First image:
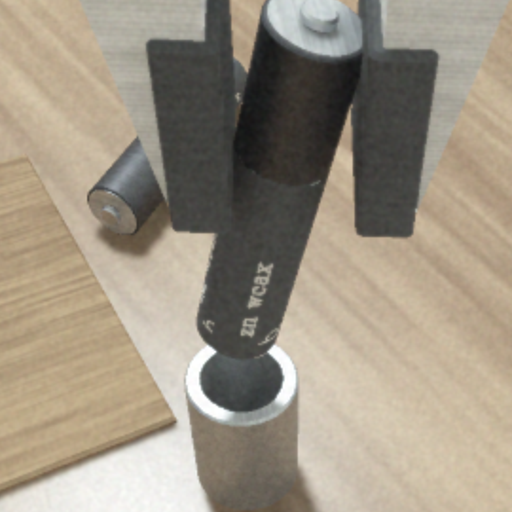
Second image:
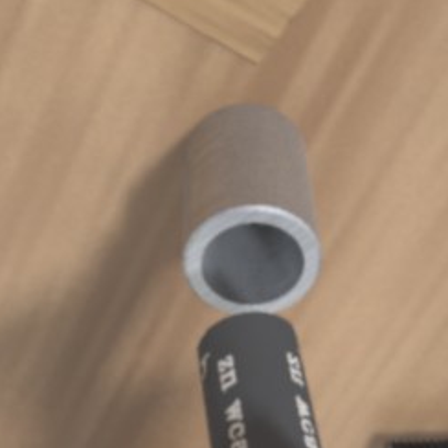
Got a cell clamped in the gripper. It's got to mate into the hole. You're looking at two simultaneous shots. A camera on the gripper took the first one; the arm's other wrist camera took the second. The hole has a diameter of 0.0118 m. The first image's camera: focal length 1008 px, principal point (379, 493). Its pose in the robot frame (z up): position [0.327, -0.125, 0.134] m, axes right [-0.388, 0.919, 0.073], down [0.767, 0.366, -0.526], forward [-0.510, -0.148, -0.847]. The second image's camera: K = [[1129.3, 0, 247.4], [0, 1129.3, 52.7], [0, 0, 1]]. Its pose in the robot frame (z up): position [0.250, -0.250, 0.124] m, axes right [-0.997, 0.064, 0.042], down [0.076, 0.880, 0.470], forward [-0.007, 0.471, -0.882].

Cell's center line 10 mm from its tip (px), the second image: (261, 425)
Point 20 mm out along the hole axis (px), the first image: (234, 275)
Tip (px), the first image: (236, 329)
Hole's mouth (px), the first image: (241, 378)
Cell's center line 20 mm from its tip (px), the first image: (267, 213)

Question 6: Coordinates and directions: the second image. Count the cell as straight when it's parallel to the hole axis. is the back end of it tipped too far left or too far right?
right

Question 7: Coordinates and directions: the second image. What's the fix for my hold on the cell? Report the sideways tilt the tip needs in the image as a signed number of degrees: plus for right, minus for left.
5.5°

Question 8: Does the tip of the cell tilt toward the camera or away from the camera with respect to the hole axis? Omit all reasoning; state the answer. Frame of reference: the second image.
Toward

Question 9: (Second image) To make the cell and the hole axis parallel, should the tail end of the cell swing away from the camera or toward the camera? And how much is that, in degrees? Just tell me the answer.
11.0 deg toward
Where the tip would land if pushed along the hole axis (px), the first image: (240, 385)
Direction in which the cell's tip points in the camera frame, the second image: [-0.15, -0.62, 0.77]
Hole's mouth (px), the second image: (252, 264)
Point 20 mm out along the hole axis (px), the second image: (262, 394)
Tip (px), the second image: (246, 341)
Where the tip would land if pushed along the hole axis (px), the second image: (242, 269)
